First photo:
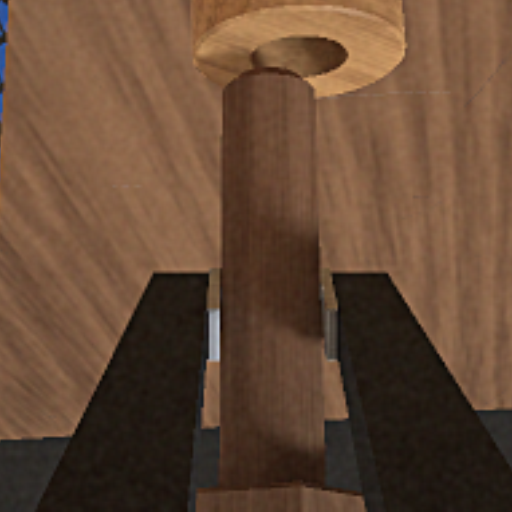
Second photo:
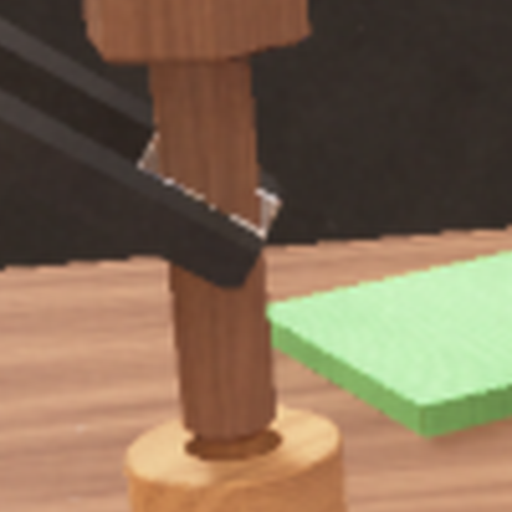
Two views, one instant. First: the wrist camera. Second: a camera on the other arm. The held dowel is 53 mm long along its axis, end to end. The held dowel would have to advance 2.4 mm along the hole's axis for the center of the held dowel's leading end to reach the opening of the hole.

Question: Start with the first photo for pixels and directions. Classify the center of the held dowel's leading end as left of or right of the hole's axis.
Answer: left
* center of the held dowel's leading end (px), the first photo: (268, 80)
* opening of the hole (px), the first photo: (299, 57)
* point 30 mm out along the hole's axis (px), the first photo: (315, 357)
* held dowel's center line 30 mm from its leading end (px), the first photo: (271, 385)
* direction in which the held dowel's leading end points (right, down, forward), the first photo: [0.00, -0.85, 0.53]
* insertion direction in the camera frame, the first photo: [-0.03, -0.84, 0.53]
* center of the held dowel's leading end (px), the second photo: (230, 432)
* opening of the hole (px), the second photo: (234, 443)
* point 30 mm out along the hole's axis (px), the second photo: (211, 154)
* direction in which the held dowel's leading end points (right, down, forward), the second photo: [0.05, 0.97, 0.25]
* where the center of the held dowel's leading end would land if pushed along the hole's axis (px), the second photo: (232, 455)
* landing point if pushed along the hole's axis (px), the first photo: (267, 59)

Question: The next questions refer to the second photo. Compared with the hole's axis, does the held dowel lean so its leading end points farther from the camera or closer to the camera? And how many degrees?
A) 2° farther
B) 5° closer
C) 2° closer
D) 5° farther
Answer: A
